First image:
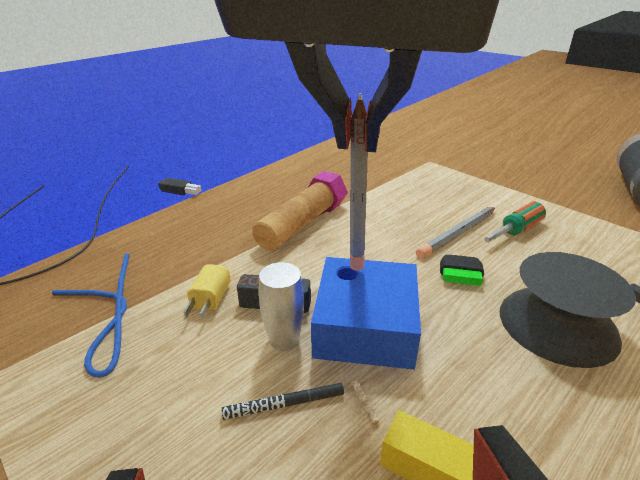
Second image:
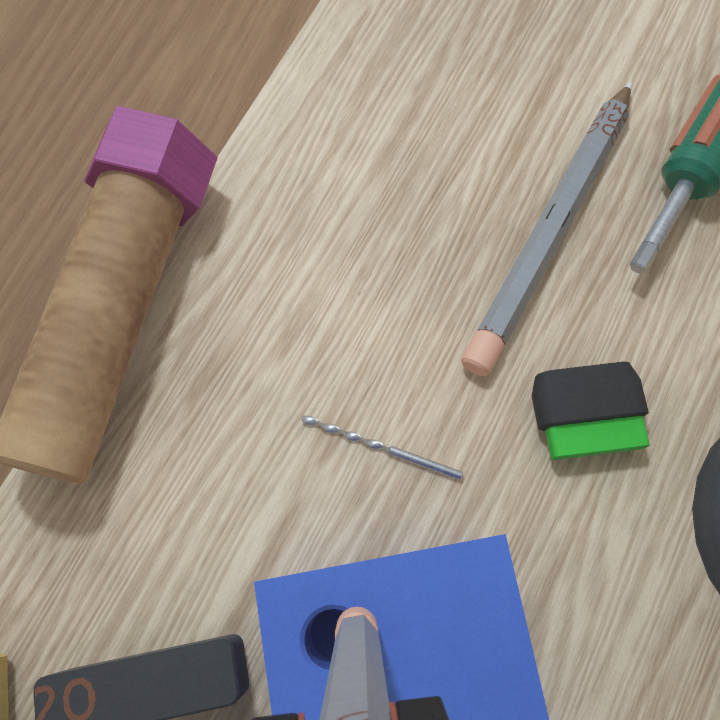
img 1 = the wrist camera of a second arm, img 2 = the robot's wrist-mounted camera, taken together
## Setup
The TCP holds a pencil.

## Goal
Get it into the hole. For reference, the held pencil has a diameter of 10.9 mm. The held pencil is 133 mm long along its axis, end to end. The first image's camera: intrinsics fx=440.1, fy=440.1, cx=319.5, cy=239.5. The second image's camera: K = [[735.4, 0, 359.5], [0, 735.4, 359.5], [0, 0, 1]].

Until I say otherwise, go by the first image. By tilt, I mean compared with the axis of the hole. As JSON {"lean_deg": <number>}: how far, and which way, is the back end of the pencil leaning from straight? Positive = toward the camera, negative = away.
{"lean_deg": 5}
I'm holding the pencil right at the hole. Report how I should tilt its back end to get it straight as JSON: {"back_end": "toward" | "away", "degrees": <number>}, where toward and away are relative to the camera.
{"back_end": "away", "degrees": 5}
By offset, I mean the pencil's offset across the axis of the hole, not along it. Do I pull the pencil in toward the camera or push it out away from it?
Pull it in toward the camera, 1.7 mm.
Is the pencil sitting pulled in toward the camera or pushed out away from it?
Pushed out away from the camera, 1.7 mm.
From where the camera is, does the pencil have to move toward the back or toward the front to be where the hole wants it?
front
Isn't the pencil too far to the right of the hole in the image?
Yes
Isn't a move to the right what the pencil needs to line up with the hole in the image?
No
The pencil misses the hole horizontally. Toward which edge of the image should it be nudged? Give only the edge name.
left
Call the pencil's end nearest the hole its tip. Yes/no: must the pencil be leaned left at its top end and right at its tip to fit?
no
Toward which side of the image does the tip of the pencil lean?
Right
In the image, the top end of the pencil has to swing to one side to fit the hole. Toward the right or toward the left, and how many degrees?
Toward the right, 2°
